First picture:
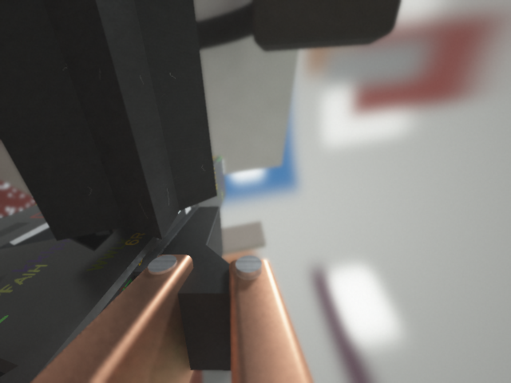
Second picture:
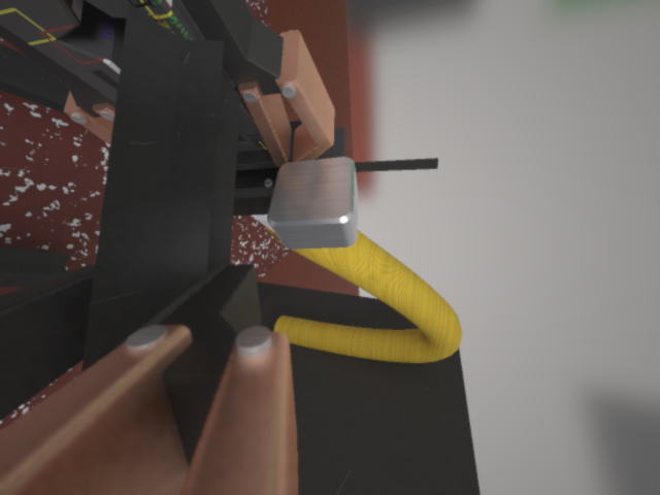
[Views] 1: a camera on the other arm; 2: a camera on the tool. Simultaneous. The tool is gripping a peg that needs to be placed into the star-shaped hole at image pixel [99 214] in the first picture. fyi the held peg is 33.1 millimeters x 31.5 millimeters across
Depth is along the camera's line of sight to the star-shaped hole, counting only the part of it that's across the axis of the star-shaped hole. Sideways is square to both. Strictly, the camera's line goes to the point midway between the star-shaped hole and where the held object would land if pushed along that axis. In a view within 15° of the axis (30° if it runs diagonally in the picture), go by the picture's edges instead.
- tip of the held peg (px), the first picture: (149,205)
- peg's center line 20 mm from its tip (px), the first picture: (126,123)
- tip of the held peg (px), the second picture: (185,66)
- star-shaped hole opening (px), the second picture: (125,50)
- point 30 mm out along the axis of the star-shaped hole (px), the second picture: (115,143)
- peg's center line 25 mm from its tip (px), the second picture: (177,143)
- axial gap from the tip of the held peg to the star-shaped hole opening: 5 mm
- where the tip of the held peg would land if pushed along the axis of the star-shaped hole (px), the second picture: (186,52)
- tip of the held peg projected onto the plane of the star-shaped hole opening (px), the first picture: (153,220)
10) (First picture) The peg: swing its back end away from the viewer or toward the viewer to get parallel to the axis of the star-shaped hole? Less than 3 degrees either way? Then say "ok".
ok
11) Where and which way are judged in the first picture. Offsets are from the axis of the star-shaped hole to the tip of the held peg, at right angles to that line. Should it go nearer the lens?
No
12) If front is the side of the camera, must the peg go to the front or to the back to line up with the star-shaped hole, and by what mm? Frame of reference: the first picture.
To the back, 14 mm.
